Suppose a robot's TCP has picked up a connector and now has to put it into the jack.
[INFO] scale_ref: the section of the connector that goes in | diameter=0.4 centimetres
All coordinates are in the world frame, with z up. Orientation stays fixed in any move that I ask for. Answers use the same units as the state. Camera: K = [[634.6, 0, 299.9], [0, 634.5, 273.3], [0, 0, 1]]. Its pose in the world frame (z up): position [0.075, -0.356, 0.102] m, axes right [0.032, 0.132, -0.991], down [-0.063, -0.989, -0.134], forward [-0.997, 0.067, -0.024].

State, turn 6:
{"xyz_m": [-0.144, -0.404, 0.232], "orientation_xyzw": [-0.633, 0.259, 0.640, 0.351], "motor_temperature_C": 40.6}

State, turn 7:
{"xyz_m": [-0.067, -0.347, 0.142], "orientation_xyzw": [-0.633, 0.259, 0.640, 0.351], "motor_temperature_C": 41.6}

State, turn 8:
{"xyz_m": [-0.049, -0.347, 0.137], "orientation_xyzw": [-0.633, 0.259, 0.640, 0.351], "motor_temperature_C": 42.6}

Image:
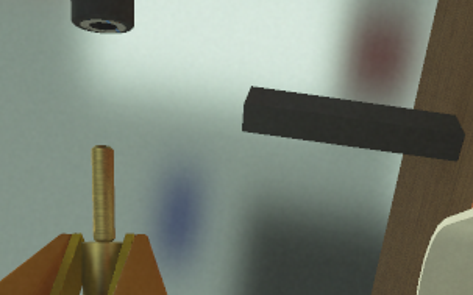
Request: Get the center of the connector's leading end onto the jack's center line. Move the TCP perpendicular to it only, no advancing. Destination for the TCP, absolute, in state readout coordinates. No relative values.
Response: [-0.041, -0.348, 0.134]

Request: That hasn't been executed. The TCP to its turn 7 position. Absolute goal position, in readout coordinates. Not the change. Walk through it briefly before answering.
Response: Now at [-0.049, -0.347, 0.137]
Move by [-0.018, 0.000, 0.005]
x: -0.049 - 0.018 = -0.067
y: -0.347 + 0.000 = -0.347
z: 0.137 + 0.005 = 0.142
Final answer: [-0.067, -0.347, 0.142]
